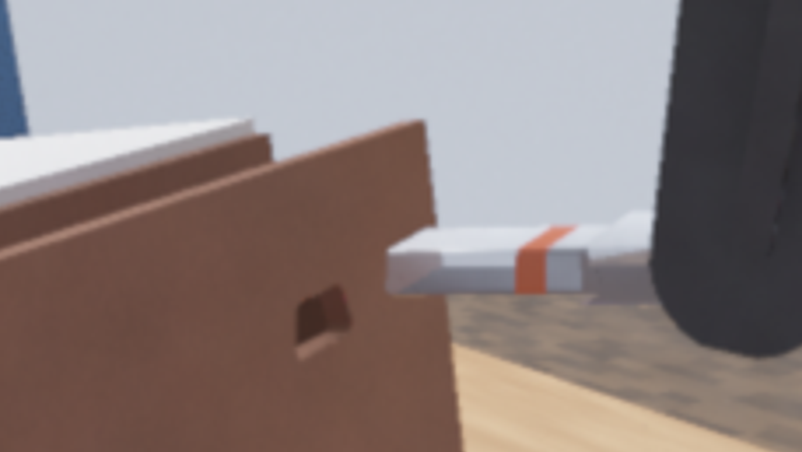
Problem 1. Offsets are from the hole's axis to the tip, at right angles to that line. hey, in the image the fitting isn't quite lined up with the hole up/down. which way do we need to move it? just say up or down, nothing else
down
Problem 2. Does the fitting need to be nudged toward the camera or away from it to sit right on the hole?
Away from it
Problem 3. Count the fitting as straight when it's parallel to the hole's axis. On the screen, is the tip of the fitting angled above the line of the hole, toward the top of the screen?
Yes
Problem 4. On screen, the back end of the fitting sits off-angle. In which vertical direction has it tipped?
Down
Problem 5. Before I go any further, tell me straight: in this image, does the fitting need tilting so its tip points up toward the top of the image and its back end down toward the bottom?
No
